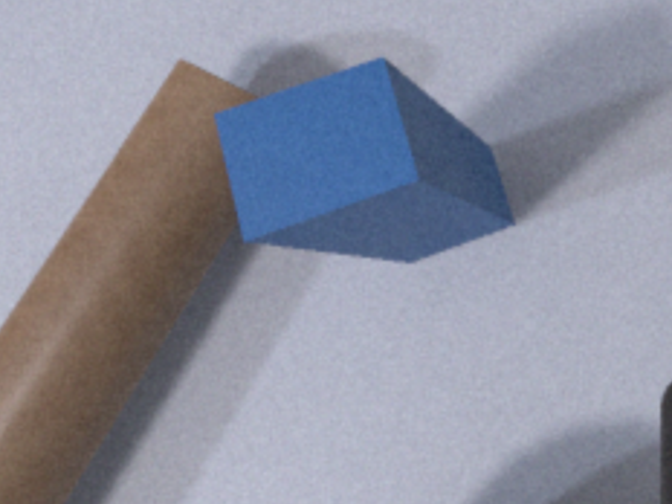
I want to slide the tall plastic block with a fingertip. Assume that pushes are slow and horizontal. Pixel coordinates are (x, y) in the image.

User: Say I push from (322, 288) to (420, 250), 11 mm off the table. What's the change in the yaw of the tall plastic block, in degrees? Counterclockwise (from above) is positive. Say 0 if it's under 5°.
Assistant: 34
